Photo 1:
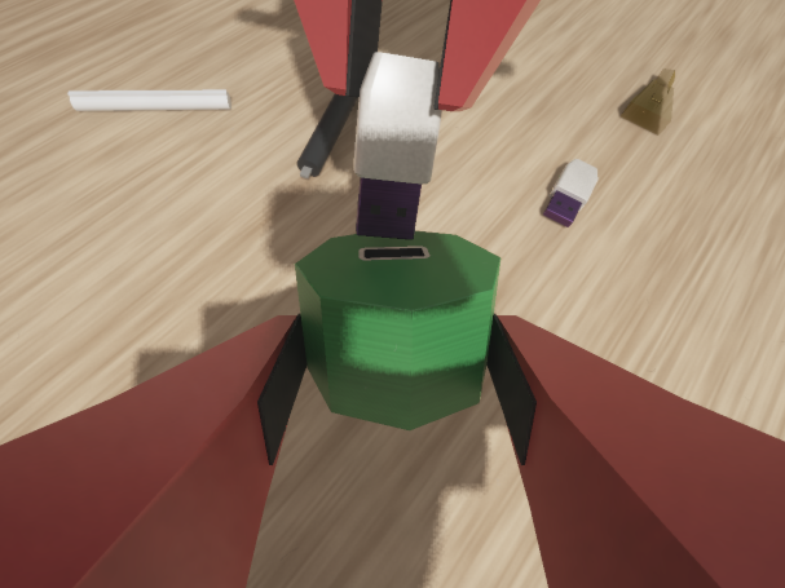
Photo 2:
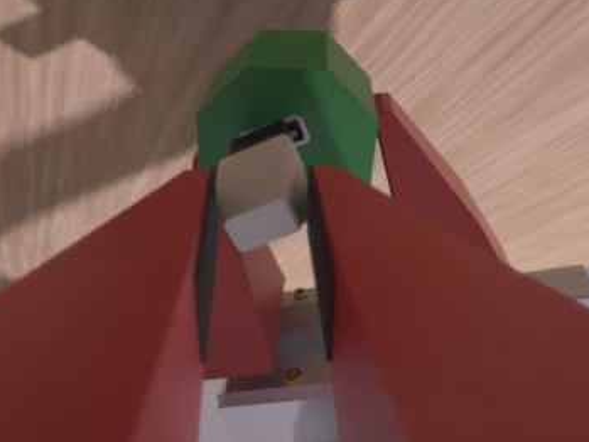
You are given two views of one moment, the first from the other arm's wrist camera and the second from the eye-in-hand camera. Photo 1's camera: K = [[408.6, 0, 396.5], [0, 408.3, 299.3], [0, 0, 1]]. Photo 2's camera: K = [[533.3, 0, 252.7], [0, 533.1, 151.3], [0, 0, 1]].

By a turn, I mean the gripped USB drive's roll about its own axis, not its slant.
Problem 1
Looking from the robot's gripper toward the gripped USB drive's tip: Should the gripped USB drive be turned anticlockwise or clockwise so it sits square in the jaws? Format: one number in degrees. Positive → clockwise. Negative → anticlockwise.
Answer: 23

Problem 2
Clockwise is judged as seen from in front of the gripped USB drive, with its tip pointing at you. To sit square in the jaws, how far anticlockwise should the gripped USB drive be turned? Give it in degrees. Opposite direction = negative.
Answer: 23

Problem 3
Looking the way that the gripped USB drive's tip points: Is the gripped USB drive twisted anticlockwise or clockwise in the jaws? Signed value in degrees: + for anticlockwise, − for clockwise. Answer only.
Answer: 23

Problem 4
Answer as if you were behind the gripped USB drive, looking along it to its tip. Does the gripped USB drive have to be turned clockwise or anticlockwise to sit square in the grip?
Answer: Clockwise
